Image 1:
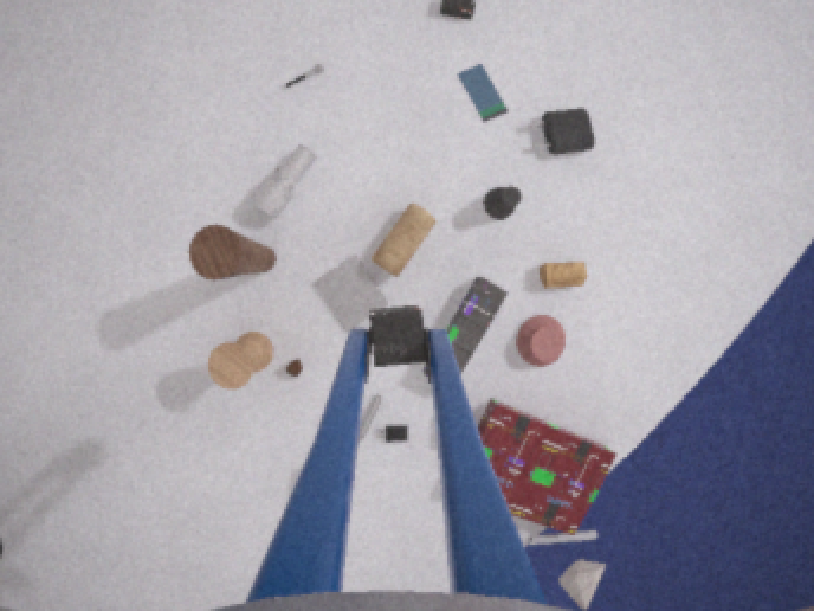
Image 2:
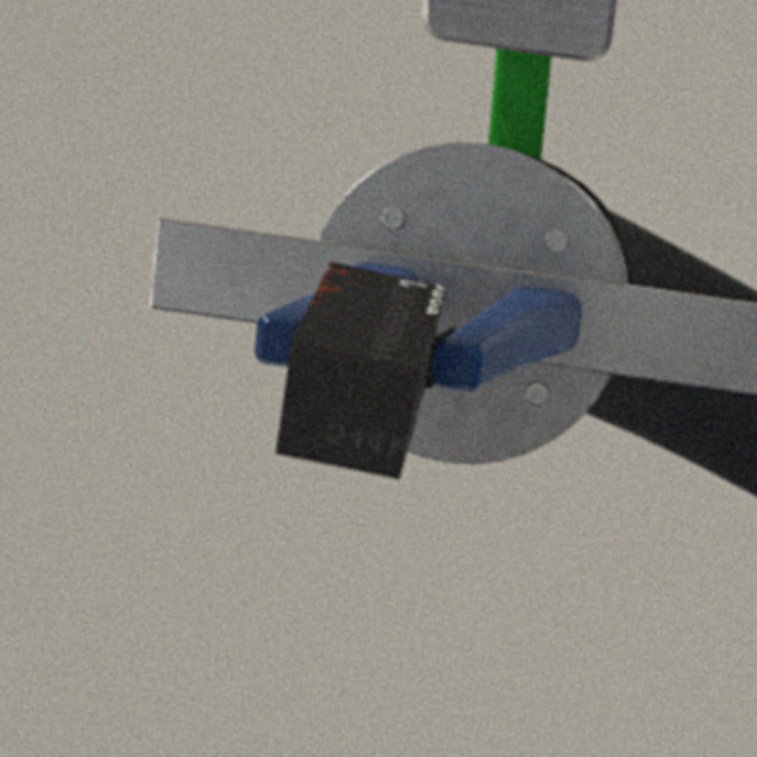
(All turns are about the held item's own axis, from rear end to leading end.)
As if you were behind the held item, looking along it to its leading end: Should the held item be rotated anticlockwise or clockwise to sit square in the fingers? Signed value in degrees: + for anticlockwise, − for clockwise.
-5.7
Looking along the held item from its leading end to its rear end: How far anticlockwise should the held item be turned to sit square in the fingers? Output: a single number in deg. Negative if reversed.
5.7
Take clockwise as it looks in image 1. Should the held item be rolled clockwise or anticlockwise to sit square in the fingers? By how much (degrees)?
5.7° clockwise
